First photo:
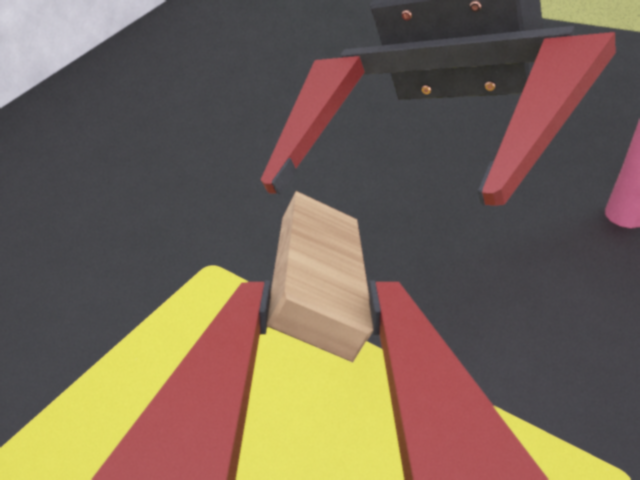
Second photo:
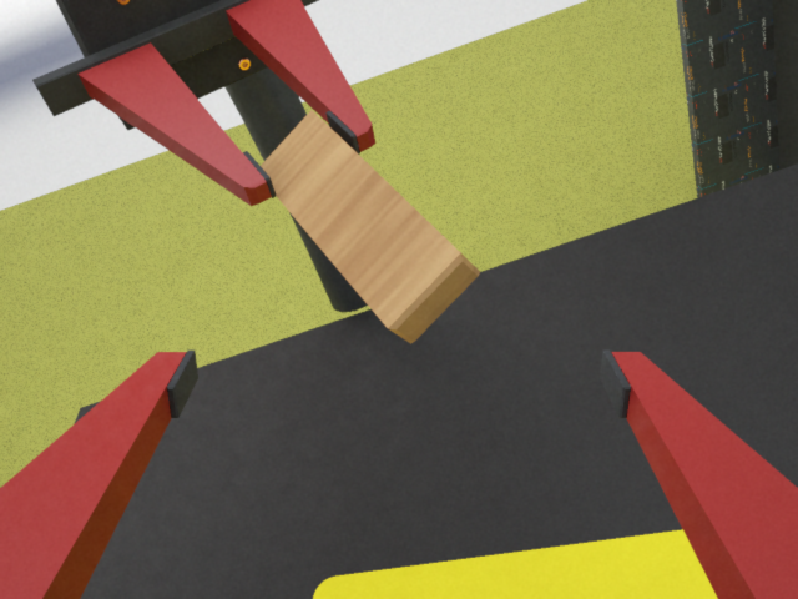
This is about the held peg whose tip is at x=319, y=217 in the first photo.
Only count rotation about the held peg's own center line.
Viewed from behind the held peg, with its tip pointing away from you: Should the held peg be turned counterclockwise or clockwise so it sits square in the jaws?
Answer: counterclockwise

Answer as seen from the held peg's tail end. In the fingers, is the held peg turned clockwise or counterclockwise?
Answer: clockwise

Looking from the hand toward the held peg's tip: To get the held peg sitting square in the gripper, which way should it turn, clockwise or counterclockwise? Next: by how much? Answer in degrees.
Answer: counterclockwise, 26°

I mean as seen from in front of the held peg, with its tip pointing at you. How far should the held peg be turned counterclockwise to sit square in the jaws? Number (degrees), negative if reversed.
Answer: -26
